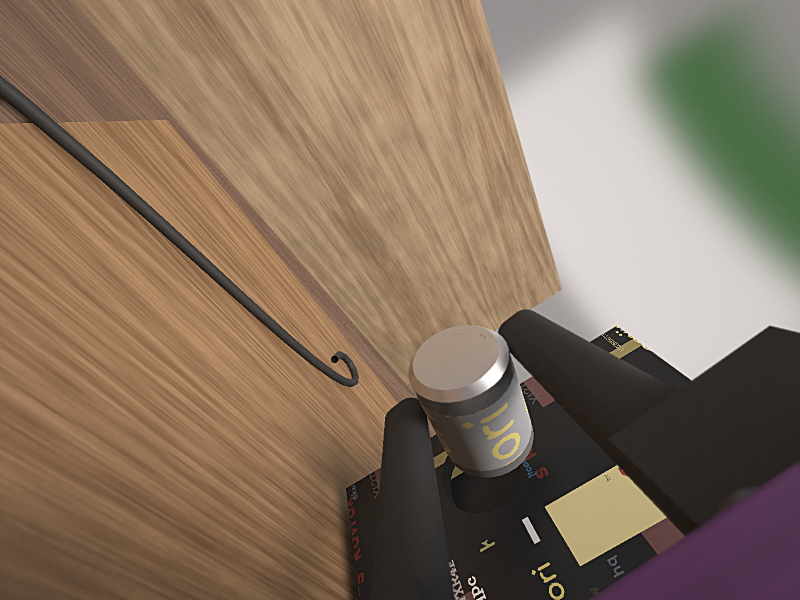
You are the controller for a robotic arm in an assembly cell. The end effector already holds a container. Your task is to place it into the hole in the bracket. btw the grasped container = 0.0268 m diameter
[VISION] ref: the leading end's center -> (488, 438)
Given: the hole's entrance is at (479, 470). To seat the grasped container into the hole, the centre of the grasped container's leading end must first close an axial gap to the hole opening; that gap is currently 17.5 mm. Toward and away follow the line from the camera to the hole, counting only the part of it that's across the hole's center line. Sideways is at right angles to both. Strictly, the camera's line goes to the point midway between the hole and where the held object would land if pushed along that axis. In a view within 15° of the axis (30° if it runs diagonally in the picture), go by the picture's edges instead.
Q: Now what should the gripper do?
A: Swing the container's tail end 8° left, pivoting on its leading end. Shift the container 8 mm left and 6 mm away from the camera. Then guide it straight in.
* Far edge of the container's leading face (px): (469, 414)
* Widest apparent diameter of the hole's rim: 83 px
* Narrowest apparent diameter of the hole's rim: 75 px
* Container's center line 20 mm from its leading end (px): (471, 396)
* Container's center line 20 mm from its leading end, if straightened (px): (462, 401)
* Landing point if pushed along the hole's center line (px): (508, 466)
